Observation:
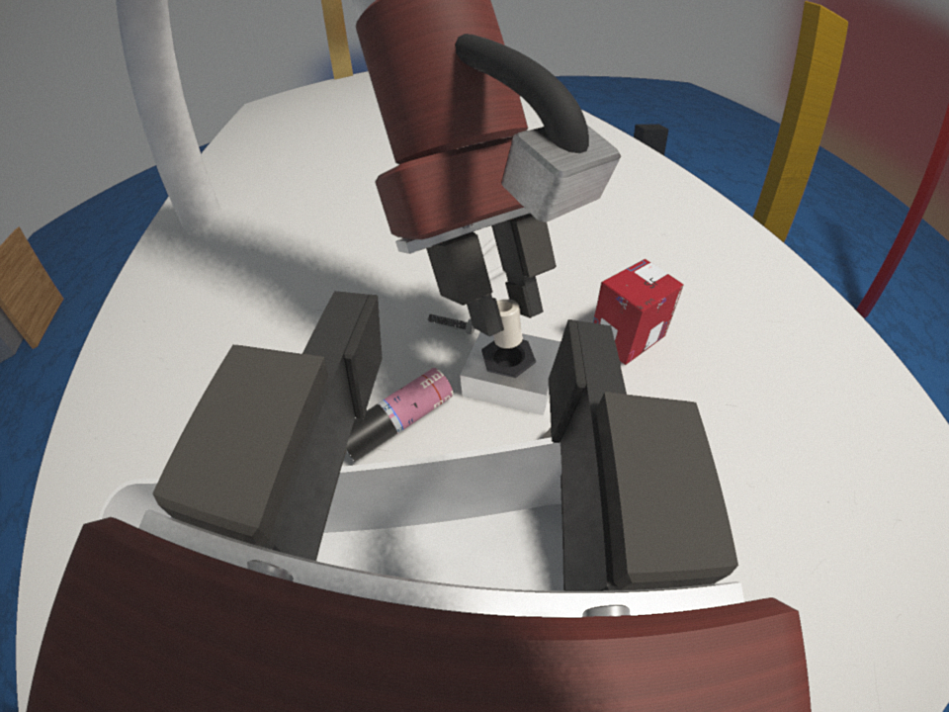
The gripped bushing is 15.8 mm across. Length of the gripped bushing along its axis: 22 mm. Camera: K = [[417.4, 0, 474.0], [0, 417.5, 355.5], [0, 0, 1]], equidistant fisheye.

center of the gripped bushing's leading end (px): (508, 338)
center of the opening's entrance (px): (508, 354)
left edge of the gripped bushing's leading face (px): (494, 339)
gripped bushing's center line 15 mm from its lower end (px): (505, 317)
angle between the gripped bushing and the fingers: 17°
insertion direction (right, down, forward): [0.05, 0.66, 0.75]
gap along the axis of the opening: 13 mm
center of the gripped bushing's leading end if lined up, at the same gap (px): (508, 339)
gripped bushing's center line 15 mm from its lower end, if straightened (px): (508, 319)
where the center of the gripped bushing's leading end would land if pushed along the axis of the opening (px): (508, 354)

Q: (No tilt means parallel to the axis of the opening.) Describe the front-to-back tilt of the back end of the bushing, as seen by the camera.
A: Leaning away from the camera

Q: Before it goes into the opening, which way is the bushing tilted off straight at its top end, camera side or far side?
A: Far side

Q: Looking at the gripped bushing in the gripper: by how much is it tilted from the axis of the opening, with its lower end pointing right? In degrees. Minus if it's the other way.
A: 6
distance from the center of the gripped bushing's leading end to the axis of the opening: 0 mm
